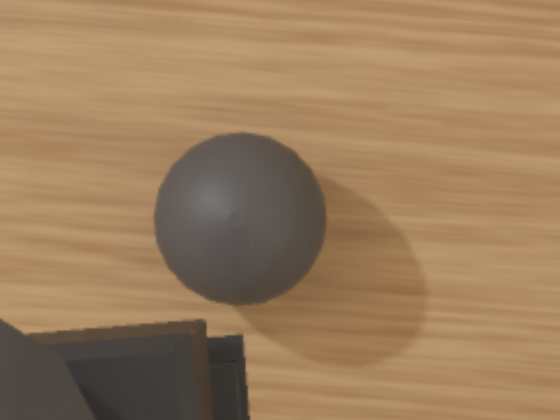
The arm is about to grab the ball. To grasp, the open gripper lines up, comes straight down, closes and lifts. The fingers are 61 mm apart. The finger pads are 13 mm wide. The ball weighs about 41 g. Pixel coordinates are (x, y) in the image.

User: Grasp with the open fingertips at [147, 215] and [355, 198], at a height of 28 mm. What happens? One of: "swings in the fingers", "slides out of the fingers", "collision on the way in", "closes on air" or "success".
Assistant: success
